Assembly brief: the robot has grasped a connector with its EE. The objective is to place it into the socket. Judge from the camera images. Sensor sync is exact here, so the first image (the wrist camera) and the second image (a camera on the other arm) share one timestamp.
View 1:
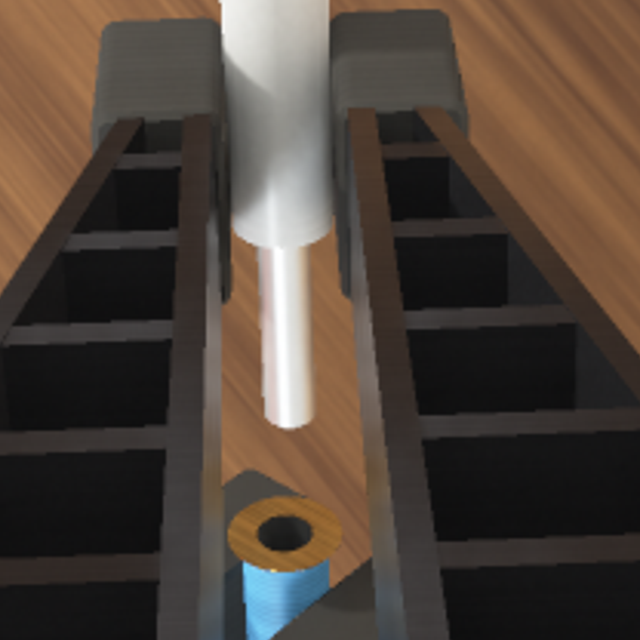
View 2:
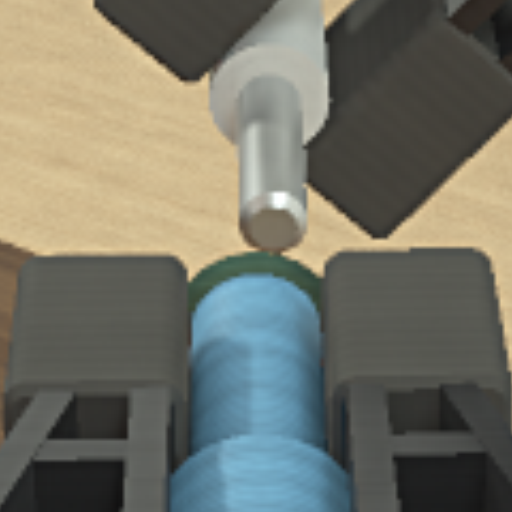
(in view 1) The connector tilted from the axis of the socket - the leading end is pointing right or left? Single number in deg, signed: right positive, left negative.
0.0
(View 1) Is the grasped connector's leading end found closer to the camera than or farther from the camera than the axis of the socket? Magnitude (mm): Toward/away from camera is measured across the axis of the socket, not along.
1 mm closer
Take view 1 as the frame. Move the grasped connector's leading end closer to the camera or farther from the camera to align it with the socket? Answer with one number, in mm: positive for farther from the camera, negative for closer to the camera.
+1
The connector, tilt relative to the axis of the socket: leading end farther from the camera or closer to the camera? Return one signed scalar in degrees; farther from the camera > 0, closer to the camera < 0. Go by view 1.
0.0
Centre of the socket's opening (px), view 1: (285, 533)
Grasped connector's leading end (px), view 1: (290, 417)
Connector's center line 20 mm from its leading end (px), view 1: (282, 197)
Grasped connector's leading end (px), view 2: (273, 227)
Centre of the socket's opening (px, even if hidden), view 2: (255, 328)
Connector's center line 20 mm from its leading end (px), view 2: (268, 87)
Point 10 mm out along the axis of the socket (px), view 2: (254, 245)
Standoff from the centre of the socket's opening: 12 mm
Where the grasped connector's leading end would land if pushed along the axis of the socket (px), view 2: (276, 327)
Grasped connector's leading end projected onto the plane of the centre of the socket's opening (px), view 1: (295, 539)
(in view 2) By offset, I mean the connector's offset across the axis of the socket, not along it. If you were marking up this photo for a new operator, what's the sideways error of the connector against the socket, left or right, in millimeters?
Right, 1 mm
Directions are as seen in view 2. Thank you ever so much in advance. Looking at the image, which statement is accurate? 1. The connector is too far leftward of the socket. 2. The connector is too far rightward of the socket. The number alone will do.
2
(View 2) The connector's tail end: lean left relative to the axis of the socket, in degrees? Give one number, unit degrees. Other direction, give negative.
0.0
